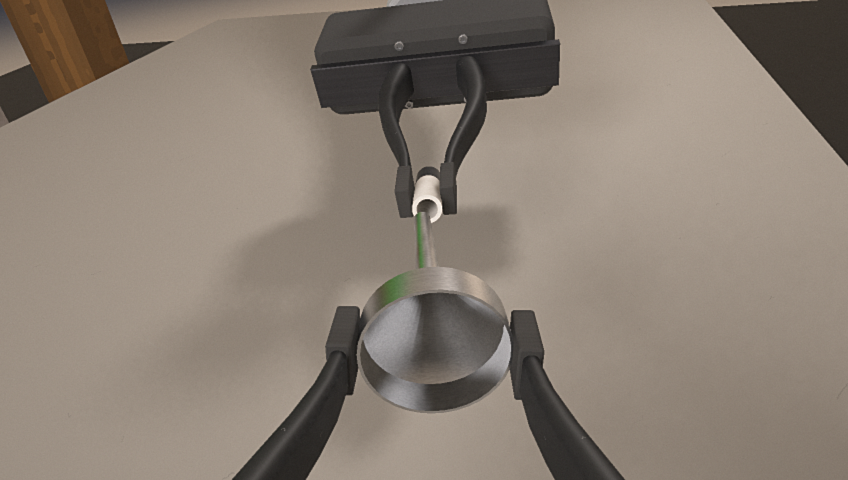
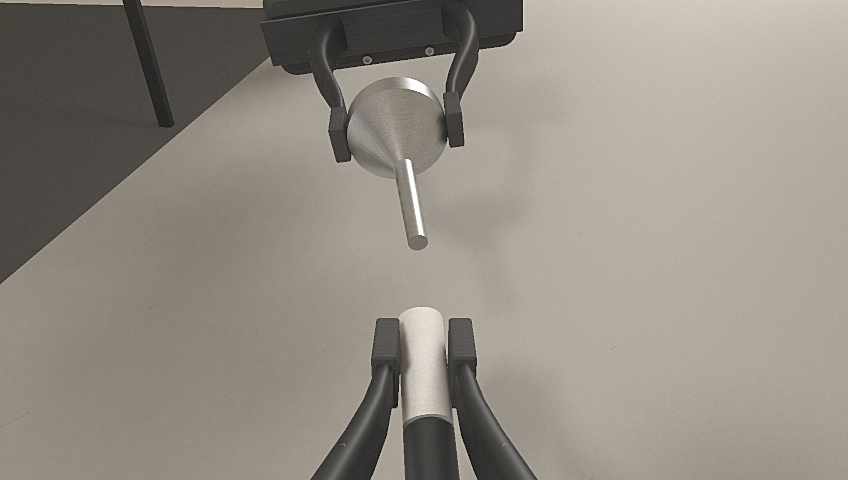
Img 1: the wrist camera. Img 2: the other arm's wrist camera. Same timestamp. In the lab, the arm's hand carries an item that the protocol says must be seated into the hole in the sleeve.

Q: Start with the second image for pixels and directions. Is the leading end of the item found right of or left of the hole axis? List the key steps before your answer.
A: Tip at (417, 242), hole at (420, 320)
Gap along the axis ≈ 24.2 mm
Pushed straight in, it lands at (423, 310)
Its miss has a component of 4.1 px right
Scale that way ≈ 3.79 px/mm
Offset = 4.1 / 3.79 = 1.1 mm
=> Right
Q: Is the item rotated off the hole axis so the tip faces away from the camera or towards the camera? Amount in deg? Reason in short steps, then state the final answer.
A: Tip at (417, 242)
50 mm back along its center line: (401, 155)
If it were straight, that would be at (409, 138)
The difference has a component of 15.0 px away from the camera
At about 2.27 px/mm, that's 15.0 / 2.27 = 6.6 mm
Its tail end leans asin(6.6 / 50) = 8° that way, so its tip points towards the camera
=> Towards, 8 degrees
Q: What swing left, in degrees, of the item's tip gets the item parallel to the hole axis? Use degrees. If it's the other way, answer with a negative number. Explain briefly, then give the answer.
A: Tip at (417, 242)
50 mm back along its center line: (401, 155)
If it were straight, that would be at (409, 138)
The difference has a component of 9.1 px left
At about 2.83 px/mm, that's 9.1 / 2.83 = 3.2 mm
Its tail end leans asin(3.2 / 50) = 4° that way, so its tip points right
=> 4
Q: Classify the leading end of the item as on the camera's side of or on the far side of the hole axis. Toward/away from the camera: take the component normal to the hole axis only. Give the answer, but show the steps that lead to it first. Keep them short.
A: The second image: tip at (417, 242), hole at (420, 320)
The first image: tip at (422, 219), hole at (427, 209)
Let g be the gap along the axis, d the offset away from the second image's camera, and s the offset to the right in the second image
s ≈ 1.1 mm
In the second image it looks 22.3 mm out along the axis: 0.82 g - 0.58 d = 22.3
In the first image it looks 3.6 mm out along the axis: 0.31 g + 0.94 d + 0.11 s = 3.6
Solving: g = 24.2 mm, d = -4.3 mm
=> Camera's side
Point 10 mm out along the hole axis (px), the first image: (426, 217)
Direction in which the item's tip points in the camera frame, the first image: [-0.05, -0.48, 0.88]
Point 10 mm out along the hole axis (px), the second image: (417, 290)
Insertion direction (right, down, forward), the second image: [0.07, 0.73, -0.68]
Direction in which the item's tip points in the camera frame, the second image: [0.12, 0.62, -0.77]
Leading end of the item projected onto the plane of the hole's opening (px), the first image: (423, 199)
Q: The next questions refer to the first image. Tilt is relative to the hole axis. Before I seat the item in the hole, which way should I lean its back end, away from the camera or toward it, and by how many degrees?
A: Toward the camera, by 7 degrees.
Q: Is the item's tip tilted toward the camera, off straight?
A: Yes.
